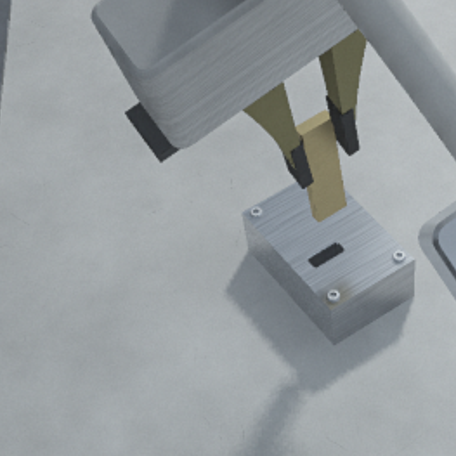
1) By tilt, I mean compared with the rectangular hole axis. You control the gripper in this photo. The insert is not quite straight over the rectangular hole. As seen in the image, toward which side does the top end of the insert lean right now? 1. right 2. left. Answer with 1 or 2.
2
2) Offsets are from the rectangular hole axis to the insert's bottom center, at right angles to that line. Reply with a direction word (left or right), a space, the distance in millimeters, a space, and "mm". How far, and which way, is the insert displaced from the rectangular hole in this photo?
right 4 mm
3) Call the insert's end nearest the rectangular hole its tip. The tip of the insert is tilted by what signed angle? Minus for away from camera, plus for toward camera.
-2°
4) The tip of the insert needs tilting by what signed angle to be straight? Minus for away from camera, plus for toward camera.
+2°
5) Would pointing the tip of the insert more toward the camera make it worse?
No
